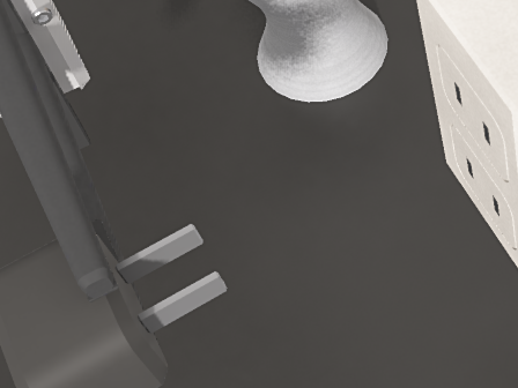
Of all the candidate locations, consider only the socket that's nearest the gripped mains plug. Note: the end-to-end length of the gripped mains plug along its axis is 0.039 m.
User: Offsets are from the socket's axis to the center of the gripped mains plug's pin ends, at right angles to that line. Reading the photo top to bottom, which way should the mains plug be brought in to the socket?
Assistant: Toward the top
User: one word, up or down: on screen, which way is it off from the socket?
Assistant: down
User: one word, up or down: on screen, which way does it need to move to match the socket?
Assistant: up
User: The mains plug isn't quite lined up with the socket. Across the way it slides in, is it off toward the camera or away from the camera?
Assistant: toward
